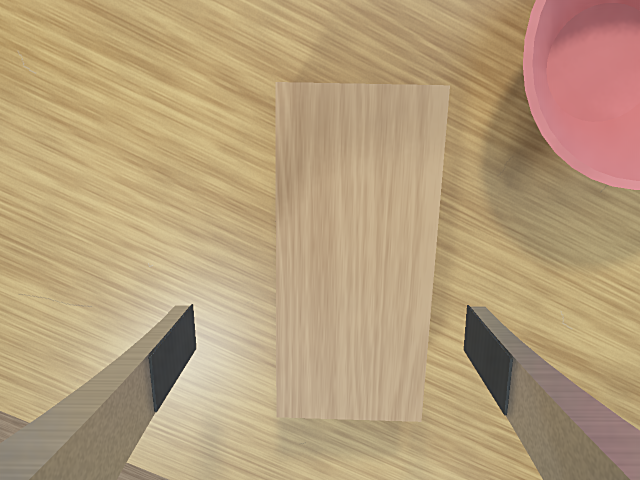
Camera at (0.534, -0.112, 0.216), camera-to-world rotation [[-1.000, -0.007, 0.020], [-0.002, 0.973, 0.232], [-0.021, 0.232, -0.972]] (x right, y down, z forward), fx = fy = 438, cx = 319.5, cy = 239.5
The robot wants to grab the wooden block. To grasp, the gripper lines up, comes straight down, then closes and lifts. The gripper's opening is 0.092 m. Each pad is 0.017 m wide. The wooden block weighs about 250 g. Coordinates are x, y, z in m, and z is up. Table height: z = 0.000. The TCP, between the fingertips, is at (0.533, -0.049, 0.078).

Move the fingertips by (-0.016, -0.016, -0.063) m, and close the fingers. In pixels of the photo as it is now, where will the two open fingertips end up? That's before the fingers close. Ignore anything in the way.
(265, 239) and (461, 239)

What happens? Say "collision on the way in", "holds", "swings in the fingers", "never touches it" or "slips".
holds
